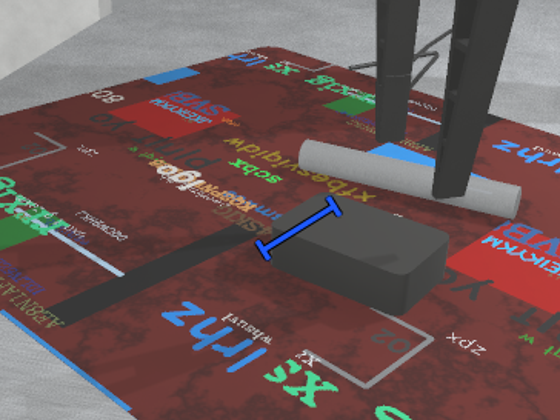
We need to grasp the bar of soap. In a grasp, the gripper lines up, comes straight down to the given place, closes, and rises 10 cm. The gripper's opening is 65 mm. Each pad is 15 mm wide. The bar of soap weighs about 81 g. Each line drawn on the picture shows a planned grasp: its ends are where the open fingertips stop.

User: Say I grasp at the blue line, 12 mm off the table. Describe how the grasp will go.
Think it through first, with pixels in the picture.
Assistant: Open fingertips: [263, 250] and [333, 206]
Way in: clear.
The fingers overlap it by 12 mm from their tips.
Width at the pads: 52 mm
Once gripped, the pads press on it head-on.
Weight: about 81 g
Center of mass: [358, 249], 38 mm horizontally from the middle of where it's gripped
The pads can hold that.
Answer: It's held firmly, and lifts cleanly.
